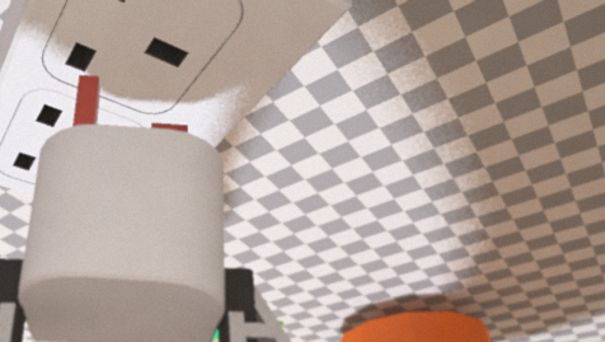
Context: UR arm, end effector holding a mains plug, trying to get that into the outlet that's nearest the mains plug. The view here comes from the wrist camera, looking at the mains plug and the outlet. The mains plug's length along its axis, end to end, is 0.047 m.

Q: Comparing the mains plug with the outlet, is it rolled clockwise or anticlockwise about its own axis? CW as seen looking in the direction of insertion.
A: anticlockwise
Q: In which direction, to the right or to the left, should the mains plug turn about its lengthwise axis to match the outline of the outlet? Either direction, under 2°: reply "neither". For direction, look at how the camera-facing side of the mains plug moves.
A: right
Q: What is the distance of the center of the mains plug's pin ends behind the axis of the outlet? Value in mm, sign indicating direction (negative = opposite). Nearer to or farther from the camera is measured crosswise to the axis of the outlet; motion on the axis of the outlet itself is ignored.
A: 4
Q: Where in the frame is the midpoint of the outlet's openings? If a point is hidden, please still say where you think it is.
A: [137, 40]
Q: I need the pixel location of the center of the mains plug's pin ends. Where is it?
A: [134, 125]
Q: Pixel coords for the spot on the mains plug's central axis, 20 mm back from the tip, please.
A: [129, 202]
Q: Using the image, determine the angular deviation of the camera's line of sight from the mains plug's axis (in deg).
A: 49
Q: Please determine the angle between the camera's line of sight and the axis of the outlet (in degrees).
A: 42
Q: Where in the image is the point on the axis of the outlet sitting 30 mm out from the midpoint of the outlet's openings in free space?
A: [132, 145]
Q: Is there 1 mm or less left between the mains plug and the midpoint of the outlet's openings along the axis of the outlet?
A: no
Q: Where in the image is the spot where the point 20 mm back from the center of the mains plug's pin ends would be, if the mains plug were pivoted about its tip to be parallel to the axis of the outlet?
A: [131, 202]
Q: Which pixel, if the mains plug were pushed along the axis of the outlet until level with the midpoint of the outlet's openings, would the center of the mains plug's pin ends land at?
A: [138, 54]
